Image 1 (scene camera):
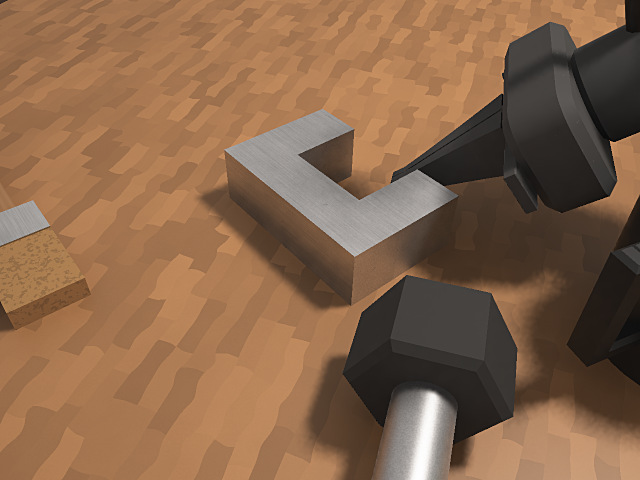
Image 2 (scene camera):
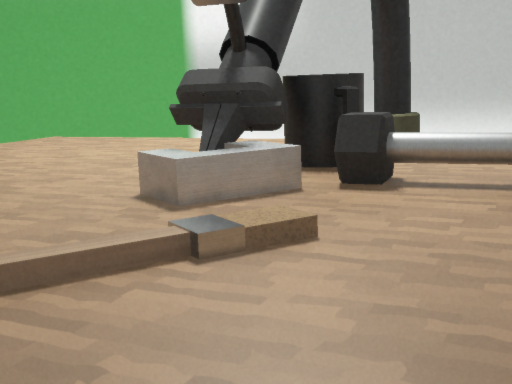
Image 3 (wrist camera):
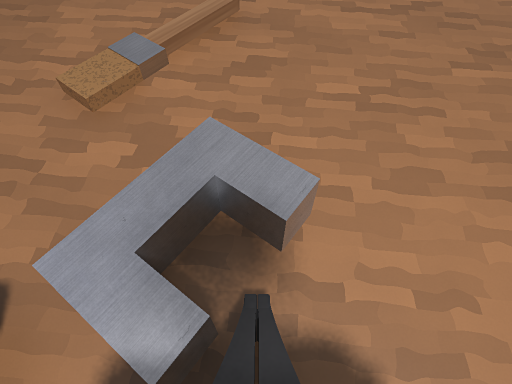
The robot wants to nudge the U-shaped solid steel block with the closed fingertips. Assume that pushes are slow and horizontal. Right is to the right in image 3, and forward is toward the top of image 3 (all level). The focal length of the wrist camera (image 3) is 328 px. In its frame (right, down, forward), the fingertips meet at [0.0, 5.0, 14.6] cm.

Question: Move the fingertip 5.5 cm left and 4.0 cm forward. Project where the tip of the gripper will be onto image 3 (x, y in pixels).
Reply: [149, 225]

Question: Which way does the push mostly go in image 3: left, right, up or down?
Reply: left

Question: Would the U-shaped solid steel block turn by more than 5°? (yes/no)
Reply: yes
